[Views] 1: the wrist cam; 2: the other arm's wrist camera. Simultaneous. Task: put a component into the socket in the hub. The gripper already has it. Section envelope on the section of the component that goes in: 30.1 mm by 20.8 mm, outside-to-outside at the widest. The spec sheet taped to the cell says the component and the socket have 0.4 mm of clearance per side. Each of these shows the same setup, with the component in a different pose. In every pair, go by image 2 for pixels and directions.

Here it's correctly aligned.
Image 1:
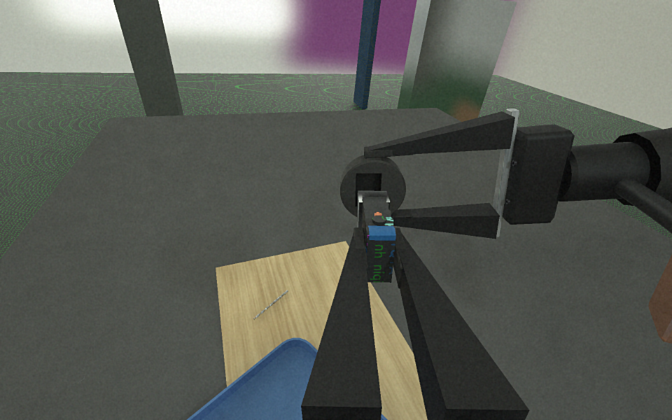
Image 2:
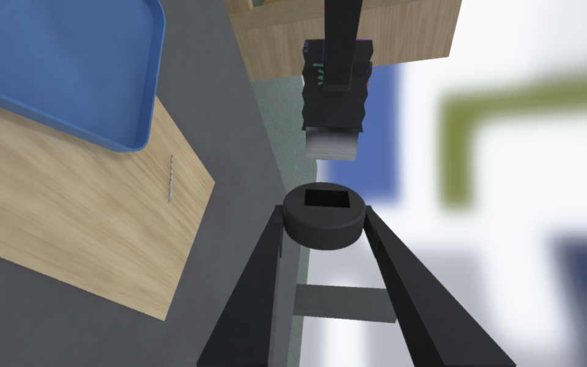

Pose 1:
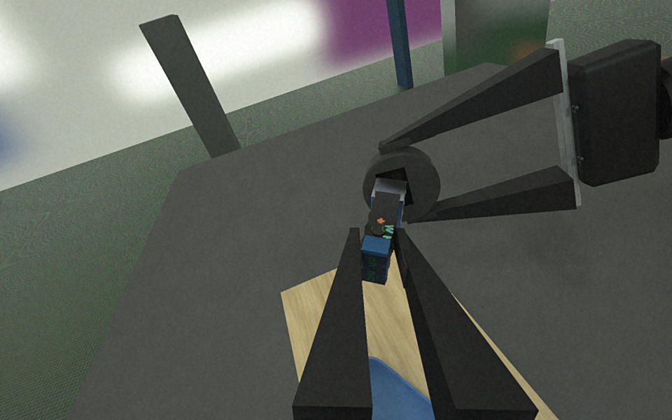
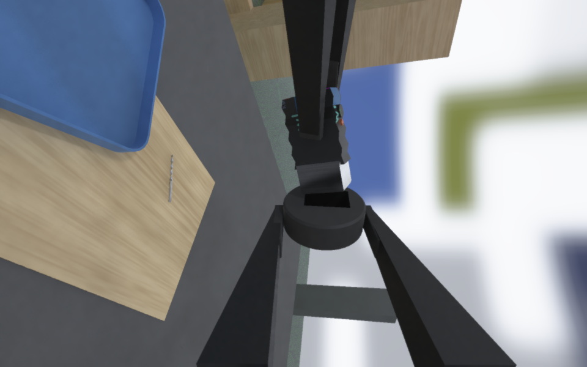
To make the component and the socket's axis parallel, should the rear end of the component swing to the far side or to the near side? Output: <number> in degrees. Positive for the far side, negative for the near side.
-14
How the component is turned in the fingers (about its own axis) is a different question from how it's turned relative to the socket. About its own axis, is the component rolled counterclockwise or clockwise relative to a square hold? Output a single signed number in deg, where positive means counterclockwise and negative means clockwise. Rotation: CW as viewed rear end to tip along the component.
+3
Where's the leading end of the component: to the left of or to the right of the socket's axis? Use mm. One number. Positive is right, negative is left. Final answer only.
-0.3
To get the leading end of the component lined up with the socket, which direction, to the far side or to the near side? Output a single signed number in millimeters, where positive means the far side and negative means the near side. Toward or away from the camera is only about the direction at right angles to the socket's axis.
-3.2
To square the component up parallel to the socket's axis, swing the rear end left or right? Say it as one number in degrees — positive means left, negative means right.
-14

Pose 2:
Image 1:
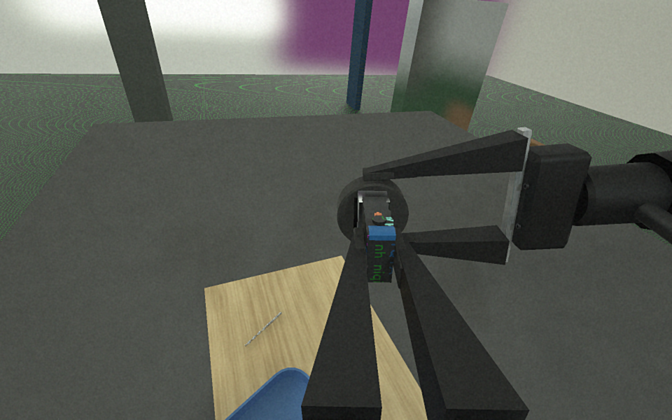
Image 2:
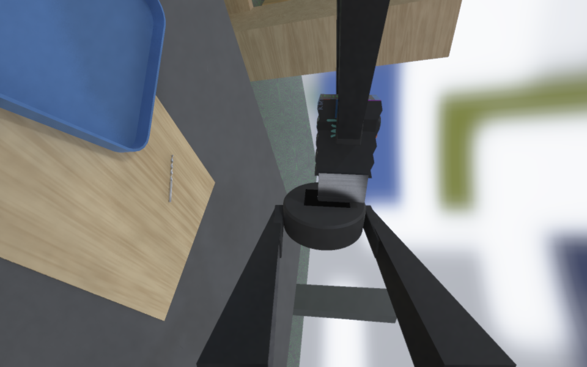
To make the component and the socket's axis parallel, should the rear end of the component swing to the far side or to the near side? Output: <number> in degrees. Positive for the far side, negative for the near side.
-1
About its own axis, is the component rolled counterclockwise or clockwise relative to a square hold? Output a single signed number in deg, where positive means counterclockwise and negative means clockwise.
0
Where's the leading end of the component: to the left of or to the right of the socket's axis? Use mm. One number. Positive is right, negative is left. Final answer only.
+8.8
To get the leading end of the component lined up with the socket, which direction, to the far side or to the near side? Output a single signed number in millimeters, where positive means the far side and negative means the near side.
+1.3

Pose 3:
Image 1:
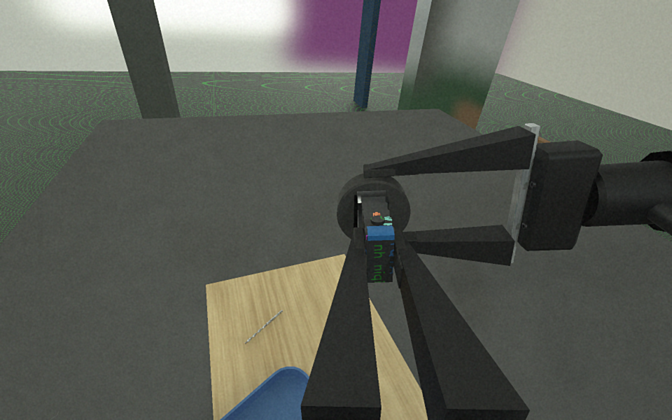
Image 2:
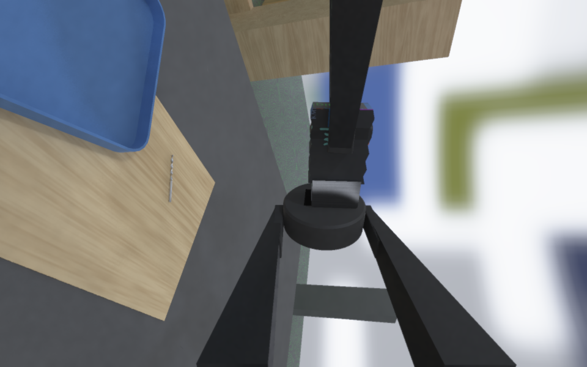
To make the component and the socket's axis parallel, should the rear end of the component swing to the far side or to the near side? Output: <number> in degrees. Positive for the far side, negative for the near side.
0
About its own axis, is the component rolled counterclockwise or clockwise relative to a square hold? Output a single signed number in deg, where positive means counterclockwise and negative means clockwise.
+3
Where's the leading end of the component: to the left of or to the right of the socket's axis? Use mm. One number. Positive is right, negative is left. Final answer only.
+4.5
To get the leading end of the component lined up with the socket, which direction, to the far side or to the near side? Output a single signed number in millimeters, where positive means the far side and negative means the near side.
+1.9
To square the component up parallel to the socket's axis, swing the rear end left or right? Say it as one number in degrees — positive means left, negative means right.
0

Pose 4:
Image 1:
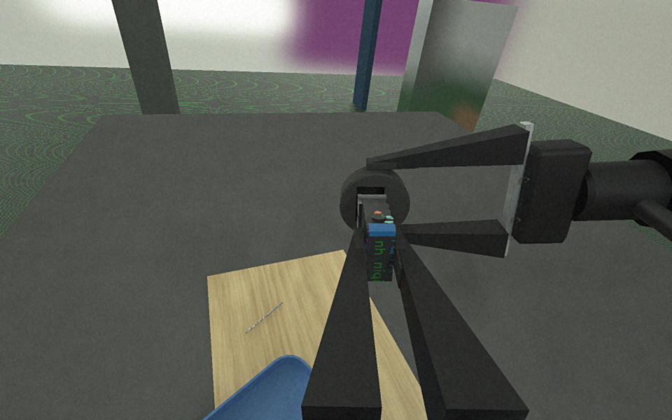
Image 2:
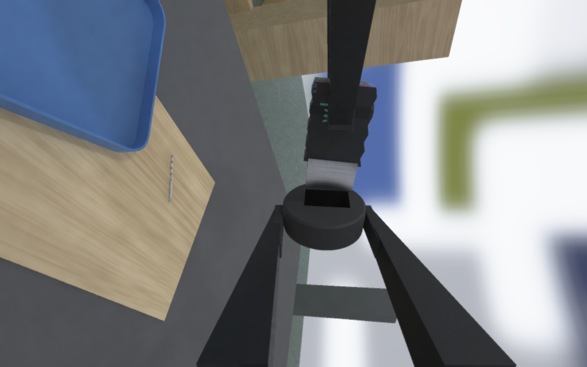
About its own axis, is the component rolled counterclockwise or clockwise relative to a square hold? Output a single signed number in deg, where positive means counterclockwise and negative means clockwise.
0
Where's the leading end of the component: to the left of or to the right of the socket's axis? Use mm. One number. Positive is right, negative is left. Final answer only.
-0.1
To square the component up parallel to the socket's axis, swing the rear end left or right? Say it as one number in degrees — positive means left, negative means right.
+5
